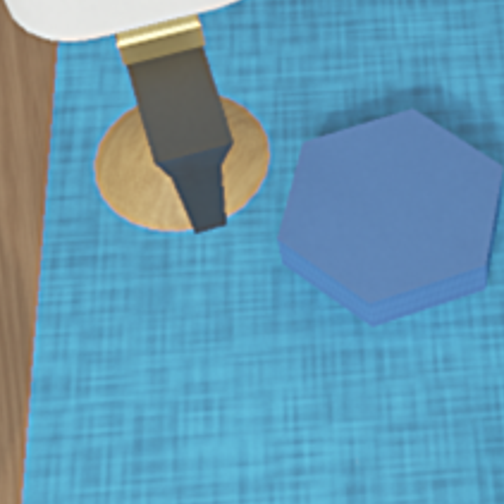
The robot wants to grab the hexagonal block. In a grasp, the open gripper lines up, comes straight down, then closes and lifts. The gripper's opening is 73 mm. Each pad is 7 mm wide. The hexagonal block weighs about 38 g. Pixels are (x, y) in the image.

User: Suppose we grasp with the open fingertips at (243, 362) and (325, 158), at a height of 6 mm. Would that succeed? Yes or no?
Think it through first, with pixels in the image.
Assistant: Way in: a finger hits the hexagonal block at (314, 142).
Answer: No
